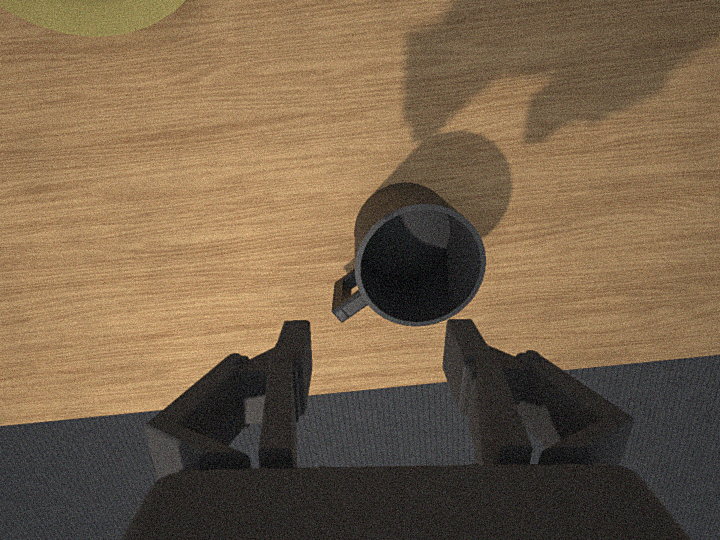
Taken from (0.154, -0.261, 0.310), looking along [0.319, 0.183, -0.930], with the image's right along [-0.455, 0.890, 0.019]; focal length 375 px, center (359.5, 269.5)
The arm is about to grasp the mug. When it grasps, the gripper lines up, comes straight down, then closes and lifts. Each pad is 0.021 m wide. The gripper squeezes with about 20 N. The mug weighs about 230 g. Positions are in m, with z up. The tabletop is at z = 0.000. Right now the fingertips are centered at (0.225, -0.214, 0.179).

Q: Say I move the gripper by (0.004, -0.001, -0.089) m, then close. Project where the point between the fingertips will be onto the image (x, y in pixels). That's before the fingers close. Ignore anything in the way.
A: (364, 270)

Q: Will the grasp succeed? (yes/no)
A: no
